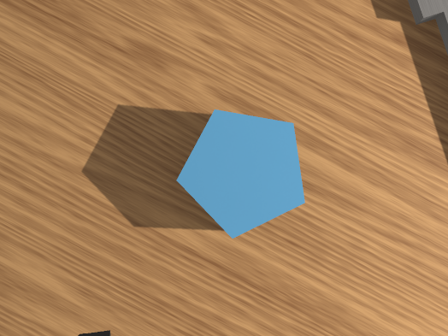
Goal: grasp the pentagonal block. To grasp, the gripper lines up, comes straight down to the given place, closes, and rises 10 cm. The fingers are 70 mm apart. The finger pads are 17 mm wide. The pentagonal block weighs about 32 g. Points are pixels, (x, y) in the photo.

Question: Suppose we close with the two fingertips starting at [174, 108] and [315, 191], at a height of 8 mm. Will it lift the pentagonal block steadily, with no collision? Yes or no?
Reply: Yes
